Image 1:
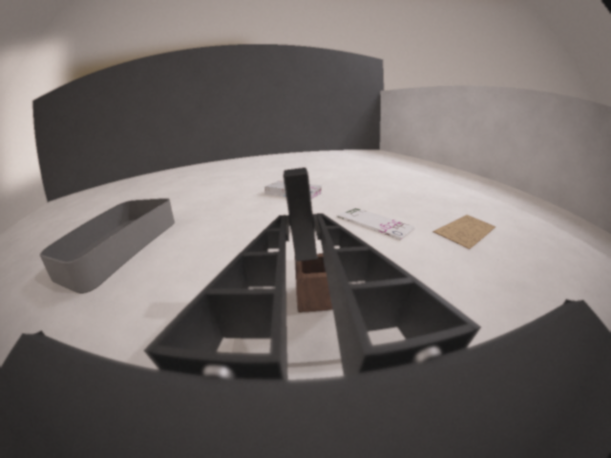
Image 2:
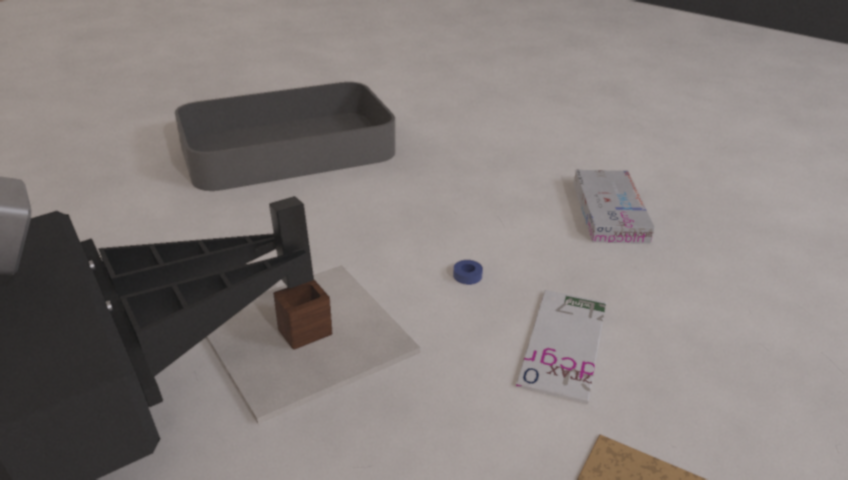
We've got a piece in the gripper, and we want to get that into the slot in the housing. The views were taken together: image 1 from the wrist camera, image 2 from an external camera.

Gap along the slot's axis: 6.9 mm
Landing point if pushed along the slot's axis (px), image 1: [305, 264]
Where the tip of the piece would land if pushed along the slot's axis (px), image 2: [298, 290]
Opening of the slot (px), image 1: [313, 264]
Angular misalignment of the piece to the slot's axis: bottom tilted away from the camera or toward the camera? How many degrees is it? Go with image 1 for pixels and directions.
Away, 1°
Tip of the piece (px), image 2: [297, 280]
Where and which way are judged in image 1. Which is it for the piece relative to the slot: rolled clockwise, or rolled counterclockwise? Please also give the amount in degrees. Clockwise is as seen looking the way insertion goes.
Clockwise, 1°
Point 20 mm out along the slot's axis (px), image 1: [313, 231]
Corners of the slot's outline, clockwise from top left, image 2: [281, 293], [310, 283], [322, 296], [292, 307]
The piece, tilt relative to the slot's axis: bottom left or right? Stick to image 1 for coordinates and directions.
Right
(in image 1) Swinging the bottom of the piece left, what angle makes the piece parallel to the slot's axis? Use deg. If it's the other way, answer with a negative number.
+5
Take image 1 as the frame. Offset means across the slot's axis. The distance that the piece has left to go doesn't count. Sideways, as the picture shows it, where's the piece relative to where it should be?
Too far left
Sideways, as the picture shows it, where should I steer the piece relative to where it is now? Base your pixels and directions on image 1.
Further right
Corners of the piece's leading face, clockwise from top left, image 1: [295, 248], [314, 246], [316, 259], [296, 261]
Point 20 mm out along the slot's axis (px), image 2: [298, 263]
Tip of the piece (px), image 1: [305, 253]
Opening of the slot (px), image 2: [301, 295]
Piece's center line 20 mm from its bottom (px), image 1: [301, 218]
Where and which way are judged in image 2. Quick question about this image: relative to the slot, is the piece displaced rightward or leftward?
It's displaced leftward.
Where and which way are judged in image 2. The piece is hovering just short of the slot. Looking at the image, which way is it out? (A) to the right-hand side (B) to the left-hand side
B
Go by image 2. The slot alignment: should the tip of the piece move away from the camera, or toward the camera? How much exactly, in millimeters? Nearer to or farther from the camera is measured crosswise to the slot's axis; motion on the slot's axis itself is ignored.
Toward, 4.1 mm
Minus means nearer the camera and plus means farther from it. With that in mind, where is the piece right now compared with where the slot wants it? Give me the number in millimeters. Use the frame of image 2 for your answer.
+4.1 mm
